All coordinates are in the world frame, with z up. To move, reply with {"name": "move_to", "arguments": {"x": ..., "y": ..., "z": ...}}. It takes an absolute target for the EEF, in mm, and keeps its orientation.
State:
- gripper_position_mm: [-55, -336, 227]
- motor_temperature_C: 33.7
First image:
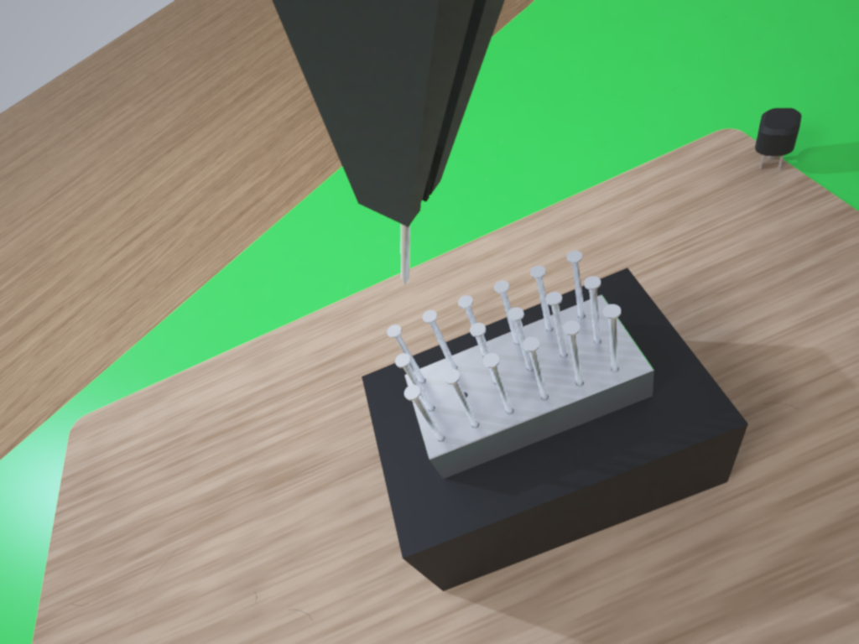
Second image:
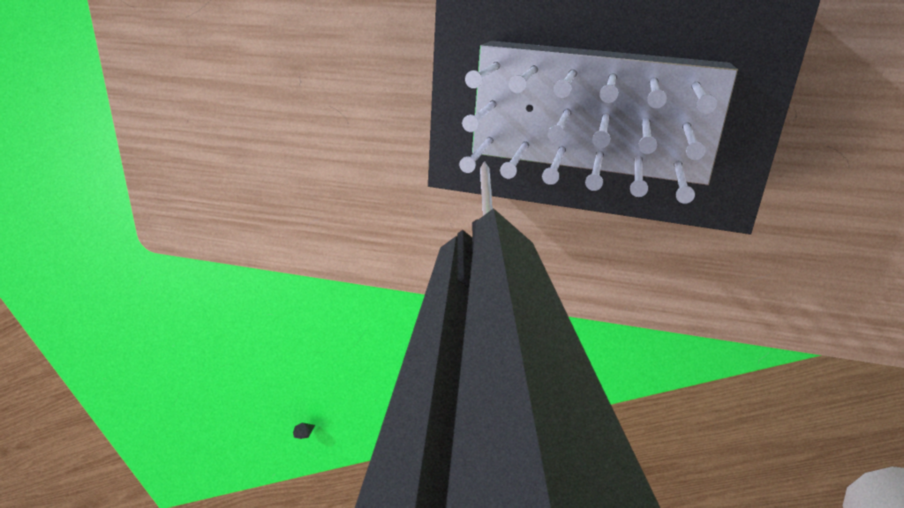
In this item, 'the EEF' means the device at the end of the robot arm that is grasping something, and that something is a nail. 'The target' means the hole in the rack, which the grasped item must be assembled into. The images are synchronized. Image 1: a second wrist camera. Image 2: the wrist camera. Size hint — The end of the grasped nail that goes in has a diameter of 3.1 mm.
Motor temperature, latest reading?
33.7 C

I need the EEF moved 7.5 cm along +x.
{"name": "move_to", "arguments": {"x": 20, "y": -336, "z": 227}}
